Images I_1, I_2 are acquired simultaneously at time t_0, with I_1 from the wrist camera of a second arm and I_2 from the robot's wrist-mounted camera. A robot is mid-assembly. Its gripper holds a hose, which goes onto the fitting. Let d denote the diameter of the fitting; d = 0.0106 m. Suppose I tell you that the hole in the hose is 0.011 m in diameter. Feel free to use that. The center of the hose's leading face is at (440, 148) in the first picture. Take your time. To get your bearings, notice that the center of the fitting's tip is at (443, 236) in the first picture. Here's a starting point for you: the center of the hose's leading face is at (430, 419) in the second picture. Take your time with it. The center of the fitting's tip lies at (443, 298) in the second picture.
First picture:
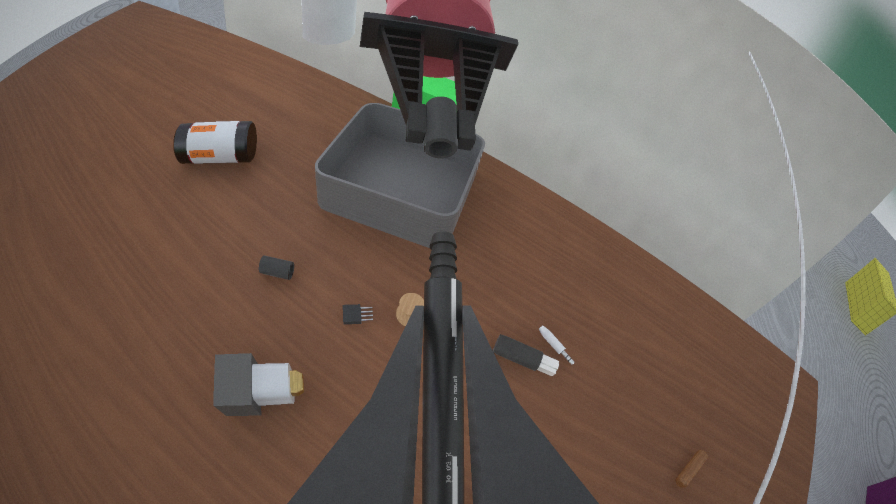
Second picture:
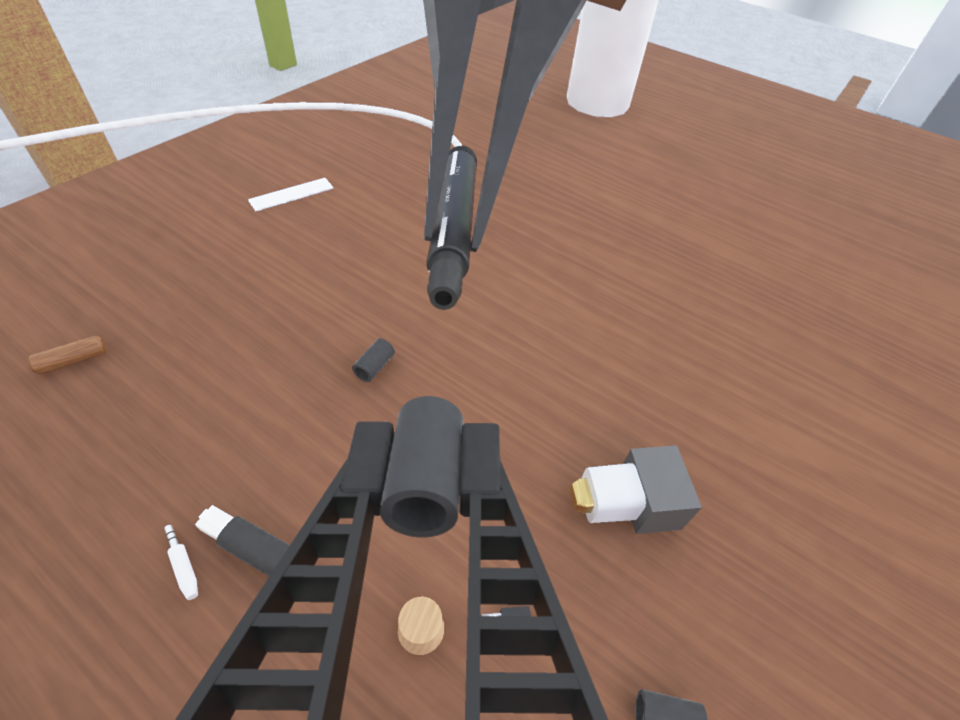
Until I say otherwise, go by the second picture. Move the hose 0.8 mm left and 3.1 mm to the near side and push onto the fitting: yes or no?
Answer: Yes. It's already straight, so go ahead.
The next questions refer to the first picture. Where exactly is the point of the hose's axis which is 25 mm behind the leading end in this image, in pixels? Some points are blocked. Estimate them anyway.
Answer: (440, 109)
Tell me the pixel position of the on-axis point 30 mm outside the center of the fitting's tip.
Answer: (443, 173)
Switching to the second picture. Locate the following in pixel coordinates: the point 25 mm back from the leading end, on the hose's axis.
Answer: (419, 509)
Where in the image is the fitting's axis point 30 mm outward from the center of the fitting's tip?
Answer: (434, 363)
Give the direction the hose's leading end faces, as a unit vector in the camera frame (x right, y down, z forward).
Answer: [0.02, -0.62, 0.79]
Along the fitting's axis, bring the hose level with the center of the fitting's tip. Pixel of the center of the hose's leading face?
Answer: (445, 307)
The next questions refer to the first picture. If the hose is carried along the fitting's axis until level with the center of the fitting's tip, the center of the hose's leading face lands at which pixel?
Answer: (440, 240)
